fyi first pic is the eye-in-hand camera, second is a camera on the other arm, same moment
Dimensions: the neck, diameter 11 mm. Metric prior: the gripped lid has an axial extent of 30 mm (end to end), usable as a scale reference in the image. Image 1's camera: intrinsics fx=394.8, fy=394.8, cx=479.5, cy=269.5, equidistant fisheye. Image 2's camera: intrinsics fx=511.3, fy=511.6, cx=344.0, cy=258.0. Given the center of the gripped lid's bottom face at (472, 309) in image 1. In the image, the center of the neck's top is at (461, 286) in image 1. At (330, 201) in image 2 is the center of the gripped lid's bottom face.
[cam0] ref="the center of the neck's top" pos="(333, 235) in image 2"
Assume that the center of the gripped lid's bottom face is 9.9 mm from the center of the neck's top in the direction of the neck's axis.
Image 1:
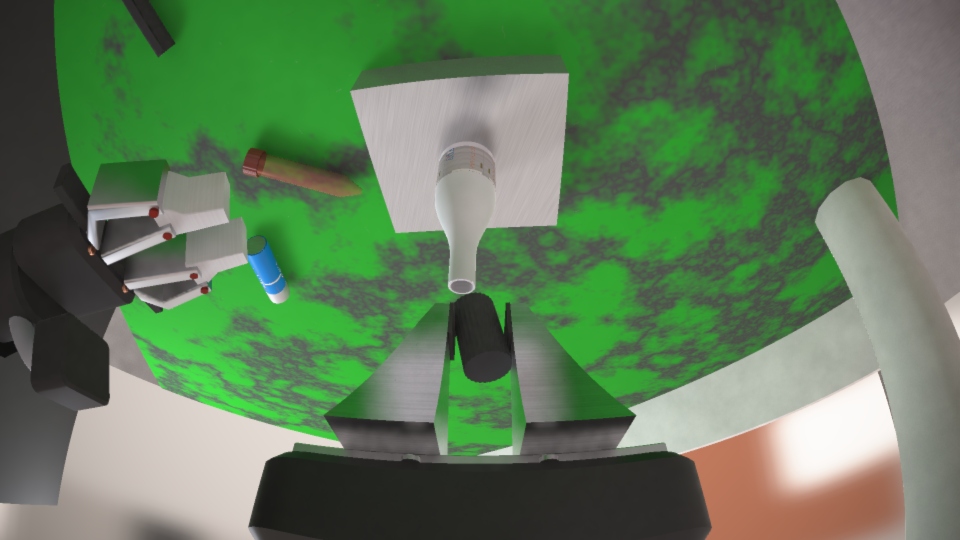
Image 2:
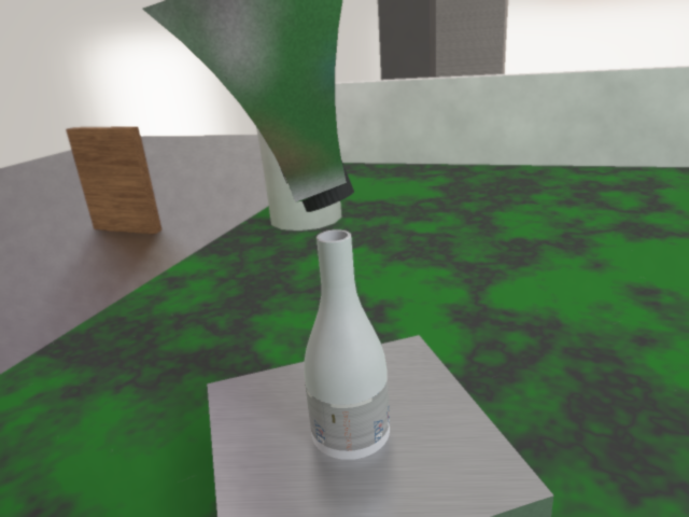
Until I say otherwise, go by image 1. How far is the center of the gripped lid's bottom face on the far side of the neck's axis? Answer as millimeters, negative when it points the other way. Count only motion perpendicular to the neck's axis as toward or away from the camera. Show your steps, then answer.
Image 1: leading end at (472, 309), neck at (461, 286)
Image 2: leading end at (330, 201), neck at (333, 235)
Let g be the gap along the axis, d the offset away from image 1's camera, and s the offset to the right in image 1
s ≈ 4.6 mm
In image 1 it looks 8.4 mm out along the axis: 0.83 g + 0.56 d - 0.01 s = 8.4
In image 2 it looks -0.1 mm across the axis (right is positive): 0.99 d - 0.12 s = -0.1
Solving: g = 9.9 mm, d = 0.5 mm
Answer: 0.5

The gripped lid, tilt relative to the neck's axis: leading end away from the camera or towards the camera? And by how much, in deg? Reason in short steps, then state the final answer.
If it were straight, the gripped lid would be seen about 59° from end-on
It's seen about 43° from end-on
Its rear end leans 59 - 43 = 16° towards the camera, so its leading end points away from the camera
Answer: 16° away

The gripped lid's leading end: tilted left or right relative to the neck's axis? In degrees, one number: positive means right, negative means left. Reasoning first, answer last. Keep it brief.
Leading end at (472, 309)
20 mm back along its center line: (482, 346)
If it were straight, that would be at (472, 356)
The difference has a component of 10.3 px right
At about 2.82 px/mm, that's 10.3 / 2.82 = 3.7 mm
Its rear end leans asin(3.7 / 20) = 11° that way, so its leading end points left
Answer: -11

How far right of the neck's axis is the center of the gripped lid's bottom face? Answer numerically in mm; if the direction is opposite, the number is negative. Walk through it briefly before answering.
Leading end at (472, 309), neck at (461, 286)
Gap along the axis ≈ 9.9 mm
Pushed straight on, it lands at (473, 287)
Its miss has a component of 11.5 px right
Scale that way ≈ 2.5 px/mm
Offset = 11.5 / 2.5 = 4.6 mm
Answer: 4.6
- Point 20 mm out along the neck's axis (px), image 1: (460, 331)
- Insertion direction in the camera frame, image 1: [0.01, -0.80, 0.60]
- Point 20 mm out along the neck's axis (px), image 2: (328, 174)
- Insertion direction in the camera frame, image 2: [0.07, 0.92, 0.39]
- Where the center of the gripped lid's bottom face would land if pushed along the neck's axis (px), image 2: (332, 230)
